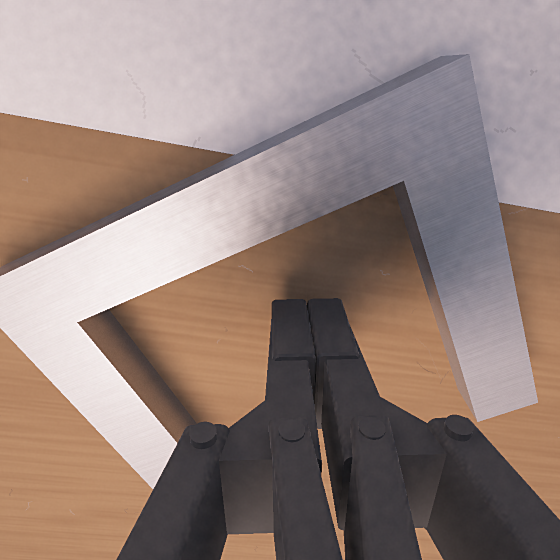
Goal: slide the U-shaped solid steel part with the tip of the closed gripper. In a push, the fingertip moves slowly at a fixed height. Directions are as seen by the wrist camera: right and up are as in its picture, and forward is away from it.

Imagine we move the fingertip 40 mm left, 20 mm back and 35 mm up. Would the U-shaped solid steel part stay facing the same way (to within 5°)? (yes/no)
yes

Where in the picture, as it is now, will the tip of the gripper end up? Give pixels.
(145, 197)

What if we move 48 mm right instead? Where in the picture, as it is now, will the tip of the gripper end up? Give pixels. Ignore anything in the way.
(472, 333)

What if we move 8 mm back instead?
(307, 337)

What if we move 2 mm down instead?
(305, 340)
